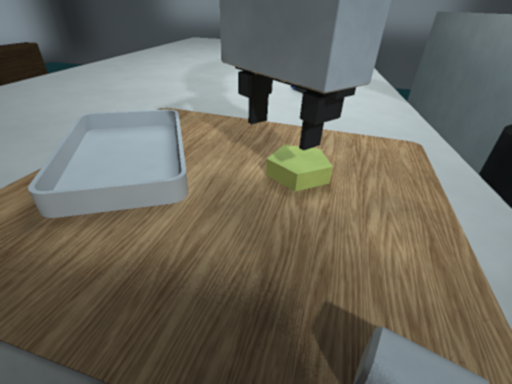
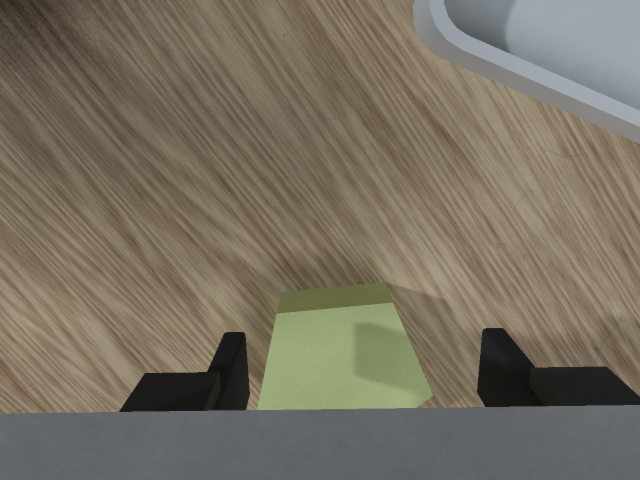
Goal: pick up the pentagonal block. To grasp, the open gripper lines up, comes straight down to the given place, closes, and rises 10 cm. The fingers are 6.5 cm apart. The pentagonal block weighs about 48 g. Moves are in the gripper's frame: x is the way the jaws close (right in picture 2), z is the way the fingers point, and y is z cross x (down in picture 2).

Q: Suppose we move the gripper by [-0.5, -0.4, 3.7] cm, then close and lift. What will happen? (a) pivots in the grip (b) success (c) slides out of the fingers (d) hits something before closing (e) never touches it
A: b

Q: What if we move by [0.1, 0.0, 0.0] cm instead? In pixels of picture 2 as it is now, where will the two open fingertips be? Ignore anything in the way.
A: [251, 364] and [482, 361]
